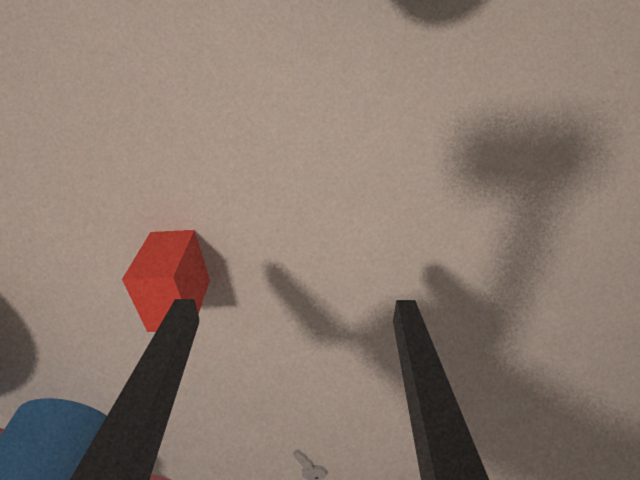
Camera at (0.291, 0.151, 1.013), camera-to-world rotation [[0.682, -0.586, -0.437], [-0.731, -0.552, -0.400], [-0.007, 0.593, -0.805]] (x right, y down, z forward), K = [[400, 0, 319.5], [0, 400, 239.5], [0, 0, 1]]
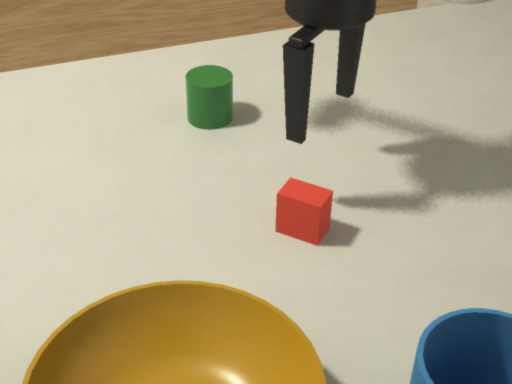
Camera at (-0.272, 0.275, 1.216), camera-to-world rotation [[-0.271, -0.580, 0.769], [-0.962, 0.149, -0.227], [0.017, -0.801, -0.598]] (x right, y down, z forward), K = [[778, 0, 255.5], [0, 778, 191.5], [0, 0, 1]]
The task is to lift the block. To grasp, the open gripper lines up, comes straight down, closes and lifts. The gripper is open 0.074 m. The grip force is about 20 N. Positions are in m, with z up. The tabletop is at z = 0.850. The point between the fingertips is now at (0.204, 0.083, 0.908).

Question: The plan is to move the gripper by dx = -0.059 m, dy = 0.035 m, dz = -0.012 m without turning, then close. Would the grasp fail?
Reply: Yes

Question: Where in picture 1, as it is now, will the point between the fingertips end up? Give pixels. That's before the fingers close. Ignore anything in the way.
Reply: (144, 318)

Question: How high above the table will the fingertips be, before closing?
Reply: 0.046 m

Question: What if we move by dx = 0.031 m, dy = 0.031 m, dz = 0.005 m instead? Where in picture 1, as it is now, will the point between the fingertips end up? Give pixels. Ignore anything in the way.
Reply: (286, 219)

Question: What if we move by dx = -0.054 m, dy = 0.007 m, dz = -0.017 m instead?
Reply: (208, 334)

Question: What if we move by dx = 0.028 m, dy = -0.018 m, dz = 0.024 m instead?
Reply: (392, 347)

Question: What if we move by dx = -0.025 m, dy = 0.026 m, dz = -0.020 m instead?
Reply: (212, 275)
